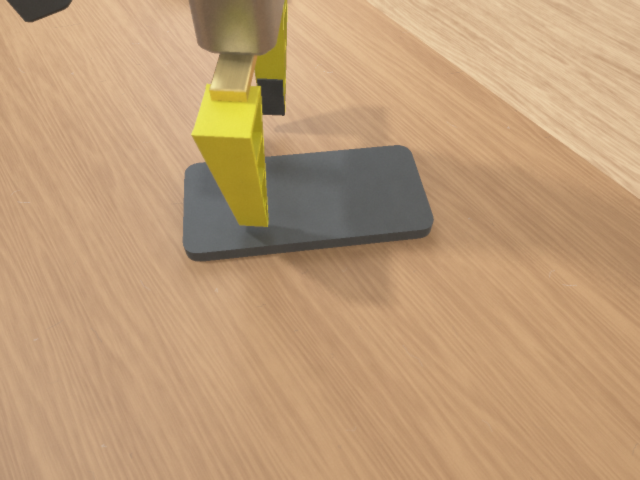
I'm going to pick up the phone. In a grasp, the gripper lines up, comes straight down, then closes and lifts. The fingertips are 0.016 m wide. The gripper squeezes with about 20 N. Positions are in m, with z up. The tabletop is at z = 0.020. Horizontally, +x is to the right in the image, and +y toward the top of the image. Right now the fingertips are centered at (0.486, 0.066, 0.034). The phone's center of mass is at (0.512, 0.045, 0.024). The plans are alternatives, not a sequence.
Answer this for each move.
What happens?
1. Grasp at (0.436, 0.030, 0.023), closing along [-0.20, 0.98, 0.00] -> A finger catches its edge, and pushes it aside.
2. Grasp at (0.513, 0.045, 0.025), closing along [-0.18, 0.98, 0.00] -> It's held firmly, and lifts cleanly.
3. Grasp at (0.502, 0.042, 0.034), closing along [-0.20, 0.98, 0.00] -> The fingers miss it, and close on air.
